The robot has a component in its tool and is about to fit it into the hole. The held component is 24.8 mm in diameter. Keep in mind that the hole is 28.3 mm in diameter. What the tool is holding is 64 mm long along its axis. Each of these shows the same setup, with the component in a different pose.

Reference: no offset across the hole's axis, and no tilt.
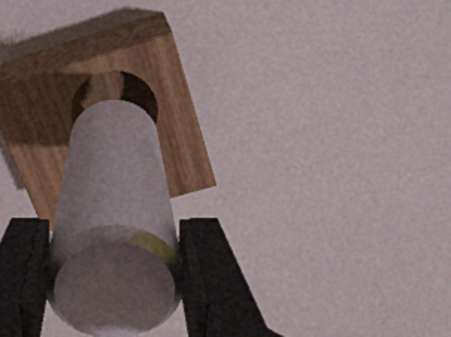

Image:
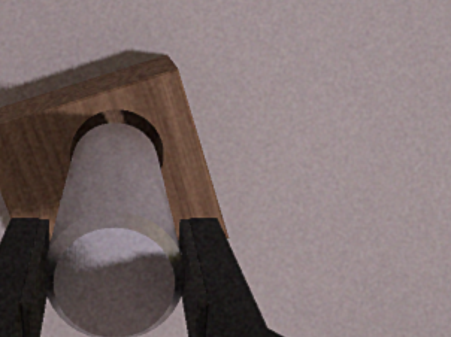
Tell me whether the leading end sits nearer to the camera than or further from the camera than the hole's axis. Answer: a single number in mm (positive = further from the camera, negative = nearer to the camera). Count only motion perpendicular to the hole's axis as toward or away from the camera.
1
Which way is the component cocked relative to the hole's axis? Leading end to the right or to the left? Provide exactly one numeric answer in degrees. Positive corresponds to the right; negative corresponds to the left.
0
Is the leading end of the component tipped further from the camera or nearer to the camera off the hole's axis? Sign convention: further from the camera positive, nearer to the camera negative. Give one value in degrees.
0
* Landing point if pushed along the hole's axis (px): (114, 156)
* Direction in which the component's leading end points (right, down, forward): [0.00, -0.20, 0.98]

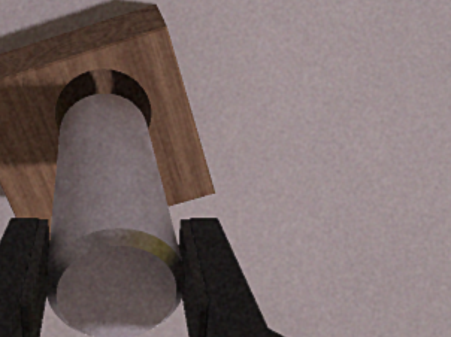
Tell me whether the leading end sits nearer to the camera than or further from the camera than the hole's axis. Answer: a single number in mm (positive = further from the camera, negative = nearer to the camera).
3
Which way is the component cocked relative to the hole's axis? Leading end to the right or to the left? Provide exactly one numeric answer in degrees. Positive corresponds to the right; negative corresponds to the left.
-2
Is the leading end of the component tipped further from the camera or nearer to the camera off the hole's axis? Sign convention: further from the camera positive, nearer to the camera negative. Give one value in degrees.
-2
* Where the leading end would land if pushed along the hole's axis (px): (103, 123)
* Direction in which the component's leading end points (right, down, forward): [-0.06, -0.38, 0.92]

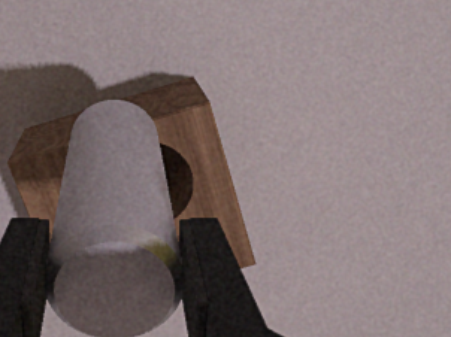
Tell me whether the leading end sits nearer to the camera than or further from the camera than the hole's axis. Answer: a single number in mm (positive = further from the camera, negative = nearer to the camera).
-17
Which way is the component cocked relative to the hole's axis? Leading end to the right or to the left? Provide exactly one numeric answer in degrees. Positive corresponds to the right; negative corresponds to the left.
0
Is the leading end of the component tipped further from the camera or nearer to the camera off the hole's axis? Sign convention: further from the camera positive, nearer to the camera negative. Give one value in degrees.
-5
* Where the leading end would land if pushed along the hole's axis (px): (114, 133)
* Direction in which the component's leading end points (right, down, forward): [0.00, -0.35, 0.94]
